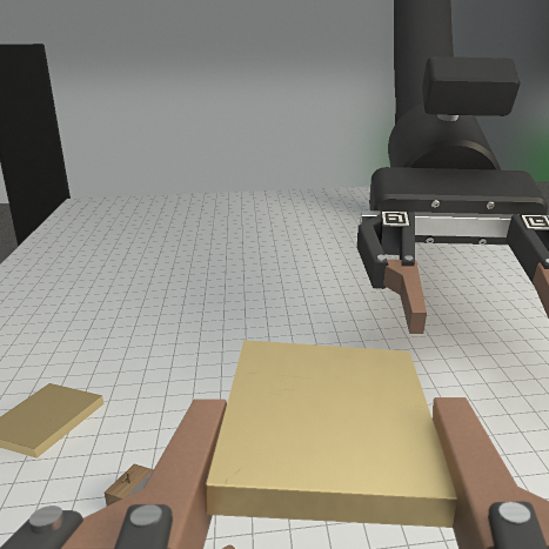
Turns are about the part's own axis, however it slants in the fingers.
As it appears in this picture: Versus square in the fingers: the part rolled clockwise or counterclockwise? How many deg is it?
5.4 degrees clockwise
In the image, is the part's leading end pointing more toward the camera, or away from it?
away
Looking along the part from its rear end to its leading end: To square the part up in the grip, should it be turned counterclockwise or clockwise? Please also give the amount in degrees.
5.4 degrees counterclockwise
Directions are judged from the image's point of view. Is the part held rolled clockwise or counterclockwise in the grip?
clockwise
